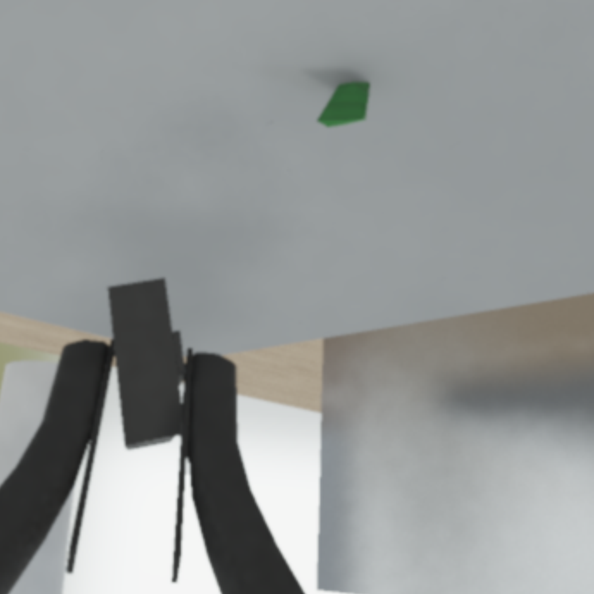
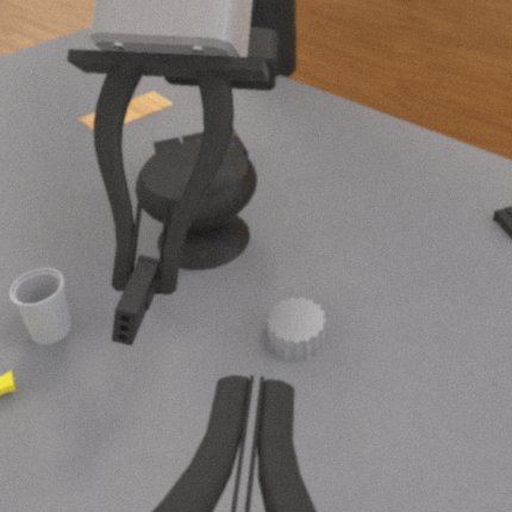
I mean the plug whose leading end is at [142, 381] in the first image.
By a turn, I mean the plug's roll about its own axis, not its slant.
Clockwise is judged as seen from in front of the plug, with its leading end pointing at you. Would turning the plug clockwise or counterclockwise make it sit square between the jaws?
Counterclockwise
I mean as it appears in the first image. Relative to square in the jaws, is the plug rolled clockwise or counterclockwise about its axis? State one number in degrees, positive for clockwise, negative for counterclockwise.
-15
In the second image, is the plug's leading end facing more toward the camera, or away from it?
Toward
